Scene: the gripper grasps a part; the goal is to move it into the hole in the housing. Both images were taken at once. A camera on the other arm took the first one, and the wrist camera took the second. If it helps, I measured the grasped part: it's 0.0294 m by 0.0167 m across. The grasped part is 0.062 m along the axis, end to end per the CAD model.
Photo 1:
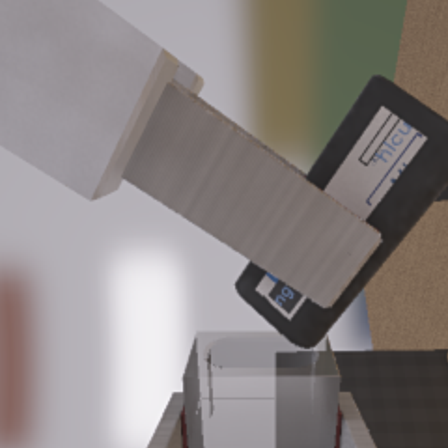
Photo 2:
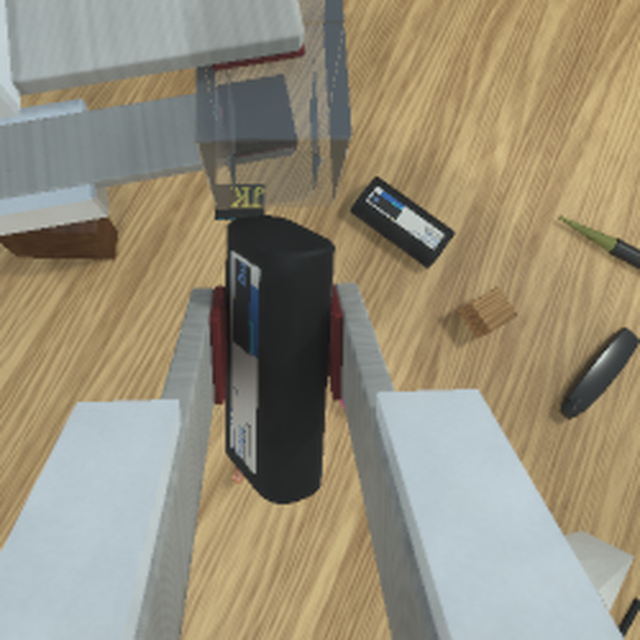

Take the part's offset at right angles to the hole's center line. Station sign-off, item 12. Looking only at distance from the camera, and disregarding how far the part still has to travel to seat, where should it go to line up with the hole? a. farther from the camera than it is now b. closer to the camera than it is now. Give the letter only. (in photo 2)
b
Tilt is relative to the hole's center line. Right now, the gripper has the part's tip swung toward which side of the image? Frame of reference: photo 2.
Right
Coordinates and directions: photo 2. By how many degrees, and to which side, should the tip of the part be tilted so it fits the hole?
3.3° to the left
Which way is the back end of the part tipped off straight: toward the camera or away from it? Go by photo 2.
The back end is tipped away from the camera.
